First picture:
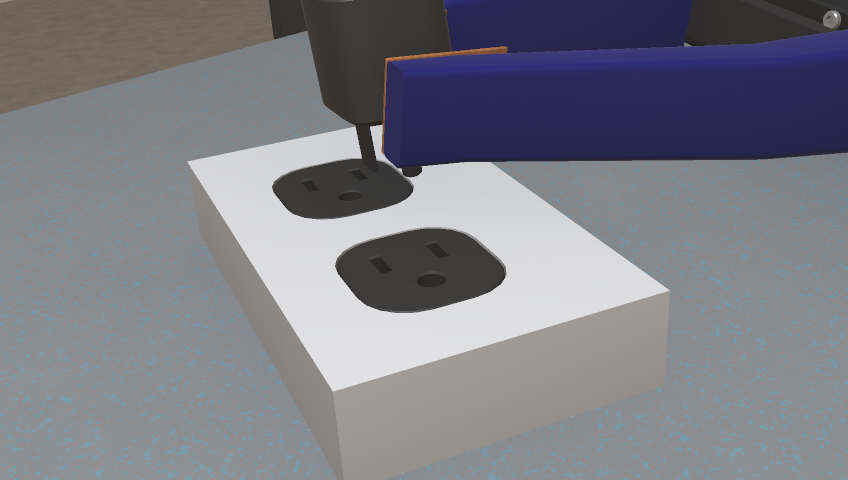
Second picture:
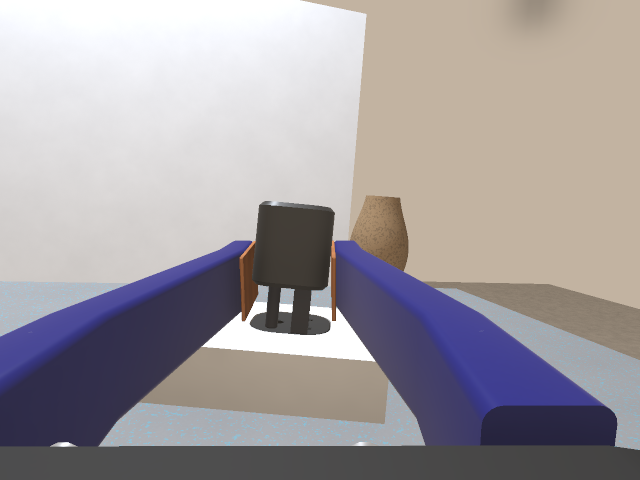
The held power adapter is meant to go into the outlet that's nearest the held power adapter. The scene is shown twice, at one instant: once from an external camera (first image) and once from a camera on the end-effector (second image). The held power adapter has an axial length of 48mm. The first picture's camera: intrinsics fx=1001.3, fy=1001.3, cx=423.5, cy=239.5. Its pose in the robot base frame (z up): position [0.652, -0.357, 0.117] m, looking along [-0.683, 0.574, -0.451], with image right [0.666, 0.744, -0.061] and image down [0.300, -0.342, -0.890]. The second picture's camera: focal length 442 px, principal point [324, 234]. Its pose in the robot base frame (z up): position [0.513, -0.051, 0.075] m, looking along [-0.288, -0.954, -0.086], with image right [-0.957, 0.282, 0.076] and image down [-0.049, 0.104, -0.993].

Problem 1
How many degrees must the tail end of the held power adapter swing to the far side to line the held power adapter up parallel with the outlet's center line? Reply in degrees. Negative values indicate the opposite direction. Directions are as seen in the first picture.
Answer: 1
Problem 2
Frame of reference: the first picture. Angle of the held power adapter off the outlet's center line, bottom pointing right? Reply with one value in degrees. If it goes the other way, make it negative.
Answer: 6
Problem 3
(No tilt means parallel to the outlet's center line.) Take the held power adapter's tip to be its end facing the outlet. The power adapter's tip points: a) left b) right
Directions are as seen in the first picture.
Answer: b
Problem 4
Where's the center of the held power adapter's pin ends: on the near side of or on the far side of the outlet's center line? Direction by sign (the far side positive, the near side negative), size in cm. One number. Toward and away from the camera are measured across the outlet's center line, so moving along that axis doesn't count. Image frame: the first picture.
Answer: 0.47
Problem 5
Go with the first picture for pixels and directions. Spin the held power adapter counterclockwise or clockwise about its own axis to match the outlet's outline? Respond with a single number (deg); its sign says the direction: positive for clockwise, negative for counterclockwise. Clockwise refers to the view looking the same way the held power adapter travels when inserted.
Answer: 2
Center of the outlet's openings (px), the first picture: [342, 186]
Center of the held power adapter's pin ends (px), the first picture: [402, 166]
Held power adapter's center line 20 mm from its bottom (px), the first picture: [388, 89]
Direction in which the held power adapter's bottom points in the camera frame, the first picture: [0.16, 0.87, 0.47]
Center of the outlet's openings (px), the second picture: [291, 322]
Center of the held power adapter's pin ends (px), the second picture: [286, 328]
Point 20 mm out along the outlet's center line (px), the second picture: [294, 275]
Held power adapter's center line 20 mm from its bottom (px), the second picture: [291, 277]
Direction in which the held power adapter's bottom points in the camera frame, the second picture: [-0.10, 1.00, -0.01]
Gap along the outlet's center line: 0.19 cm
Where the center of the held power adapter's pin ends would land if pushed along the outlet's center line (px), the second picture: [285, 333]
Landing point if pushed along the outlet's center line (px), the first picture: [403, 173]
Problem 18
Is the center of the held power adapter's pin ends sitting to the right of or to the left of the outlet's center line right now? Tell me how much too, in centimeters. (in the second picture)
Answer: 0.18 cm left
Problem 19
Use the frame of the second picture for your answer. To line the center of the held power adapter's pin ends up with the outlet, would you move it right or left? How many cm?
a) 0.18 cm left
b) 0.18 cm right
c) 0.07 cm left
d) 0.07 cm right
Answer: b
